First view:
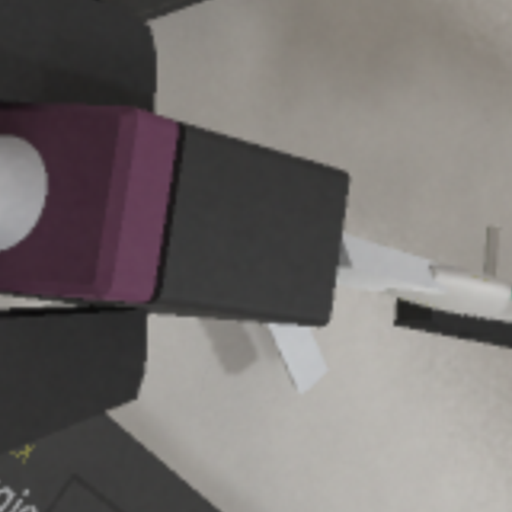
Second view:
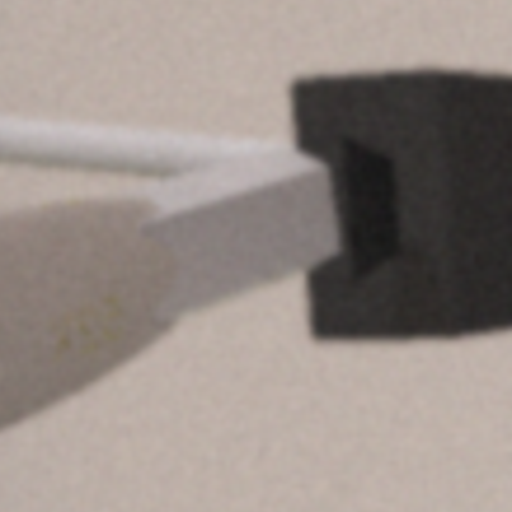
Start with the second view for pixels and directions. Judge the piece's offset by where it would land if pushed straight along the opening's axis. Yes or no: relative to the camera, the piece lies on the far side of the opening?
No
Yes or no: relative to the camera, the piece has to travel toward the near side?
No
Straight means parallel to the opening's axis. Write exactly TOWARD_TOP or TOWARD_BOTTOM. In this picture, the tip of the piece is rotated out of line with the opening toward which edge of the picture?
TOWARD_TOP
